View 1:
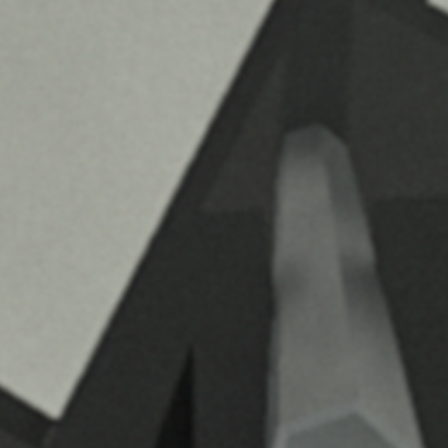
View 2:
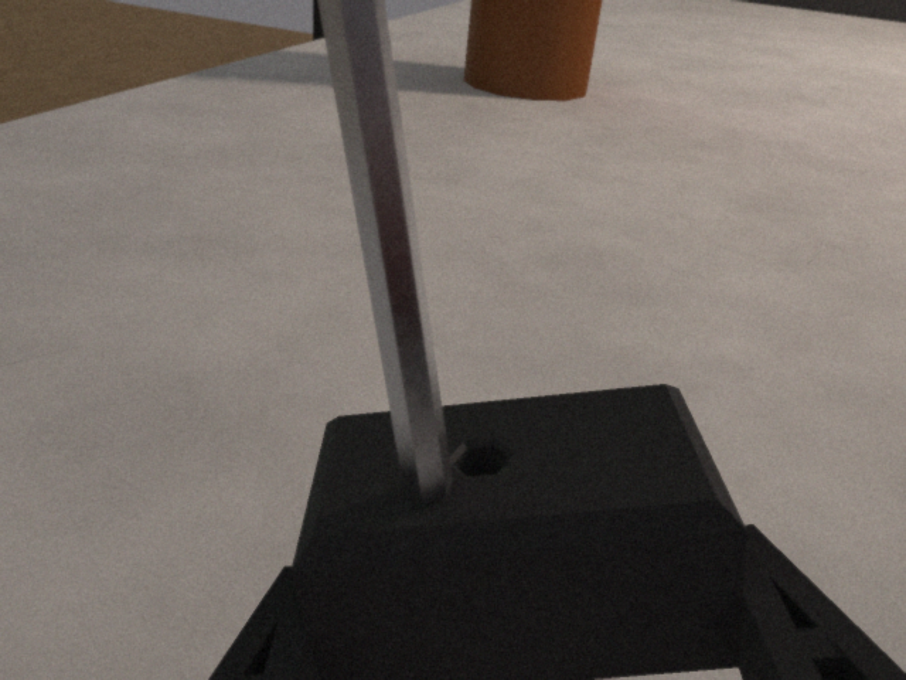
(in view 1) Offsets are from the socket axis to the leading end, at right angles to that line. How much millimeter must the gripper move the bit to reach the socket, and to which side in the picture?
1.6 mm to the right
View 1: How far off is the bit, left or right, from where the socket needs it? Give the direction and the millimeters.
1.6 mm left
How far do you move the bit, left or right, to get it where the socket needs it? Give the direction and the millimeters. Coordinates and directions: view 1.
1.6 mm right
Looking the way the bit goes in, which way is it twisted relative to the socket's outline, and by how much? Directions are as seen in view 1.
Counterclockwise, 17.1°
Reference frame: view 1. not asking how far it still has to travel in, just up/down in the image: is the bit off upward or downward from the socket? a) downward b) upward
b
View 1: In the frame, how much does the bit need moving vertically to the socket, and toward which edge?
5.6 mm, toward the bottom edge
